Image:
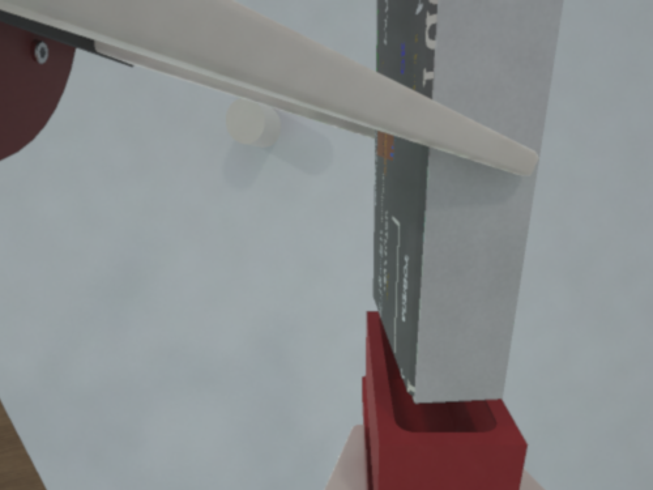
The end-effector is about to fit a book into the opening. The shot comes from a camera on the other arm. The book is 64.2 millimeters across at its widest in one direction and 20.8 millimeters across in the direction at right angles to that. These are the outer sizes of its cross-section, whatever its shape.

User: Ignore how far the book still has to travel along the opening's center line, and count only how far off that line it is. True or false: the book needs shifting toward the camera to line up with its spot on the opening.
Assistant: False

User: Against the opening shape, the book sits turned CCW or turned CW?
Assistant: CCW

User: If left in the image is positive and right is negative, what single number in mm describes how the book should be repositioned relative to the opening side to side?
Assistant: -0.9 mm

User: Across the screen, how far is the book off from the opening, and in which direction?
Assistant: 0.9 mm to the left

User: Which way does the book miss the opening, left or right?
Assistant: left
